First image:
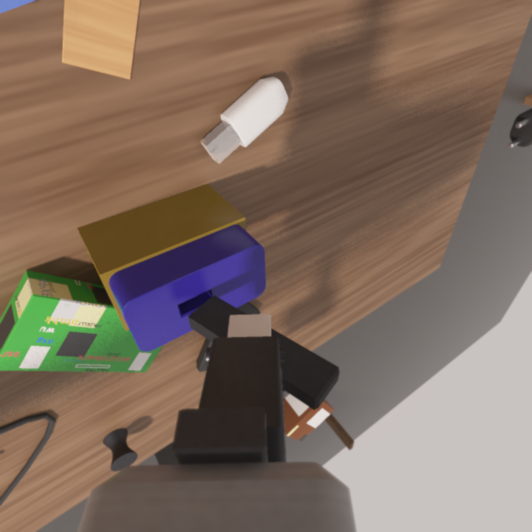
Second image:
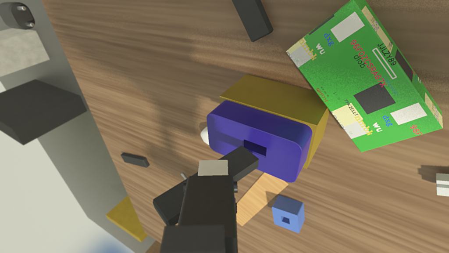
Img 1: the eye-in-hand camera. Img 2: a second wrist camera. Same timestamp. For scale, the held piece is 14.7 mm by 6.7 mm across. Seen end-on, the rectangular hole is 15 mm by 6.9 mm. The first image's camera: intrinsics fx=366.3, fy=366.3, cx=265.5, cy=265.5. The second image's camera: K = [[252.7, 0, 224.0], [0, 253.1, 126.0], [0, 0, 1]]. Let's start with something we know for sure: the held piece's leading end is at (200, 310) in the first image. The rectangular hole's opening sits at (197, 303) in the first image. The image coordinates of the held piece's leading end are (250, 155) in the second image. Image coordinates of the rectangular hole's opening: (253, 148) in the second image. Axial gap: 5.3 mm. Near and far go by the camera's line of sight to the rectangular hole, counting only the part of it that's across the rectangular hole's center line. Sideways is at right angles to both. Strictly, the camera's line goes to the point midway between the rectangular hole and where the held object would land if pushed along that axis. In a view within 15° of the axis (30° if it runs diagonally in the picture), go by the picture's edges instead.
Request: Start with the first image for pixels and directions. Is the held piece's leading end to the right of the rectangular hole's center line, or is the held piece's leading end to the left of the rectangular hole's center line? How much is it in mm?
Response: left, 0.5 mm

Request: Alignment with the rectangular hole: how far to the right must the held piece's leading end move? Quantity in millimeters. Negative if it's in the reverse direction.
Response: 0.5

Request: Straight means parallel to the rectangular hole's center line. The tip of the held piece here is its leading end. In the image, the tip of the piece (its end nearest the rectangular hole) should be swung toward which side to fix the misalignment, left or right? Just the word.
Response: right

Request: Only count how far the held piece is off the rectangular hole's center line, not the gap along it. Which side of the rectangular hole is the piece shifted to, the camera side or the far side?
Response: The camera side, 1.3 mm.

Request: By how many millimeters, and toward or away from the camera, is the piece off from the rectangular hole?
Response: 1.3 mm toward the camera.
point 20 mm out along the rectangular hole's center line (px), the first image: (220, 334)
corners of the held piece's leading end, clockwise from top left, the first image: (188, 315), (211, 297), (212, 305), (190, 323)
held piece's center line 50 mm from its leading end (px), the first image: (303, 374)
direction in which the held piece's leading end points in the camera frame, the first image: [-0.79, -0.38, 0.48]
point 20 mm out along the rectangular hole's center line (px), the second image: (237, 169)
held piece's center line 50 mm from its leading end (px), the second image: (177, 202)
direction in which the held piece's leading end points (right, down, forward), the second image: [0.78, -0.42, 0.47]
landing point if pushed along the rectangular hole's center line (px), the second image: (255, 150)
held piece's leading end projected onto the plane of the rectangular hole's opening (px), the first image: (195, 302)
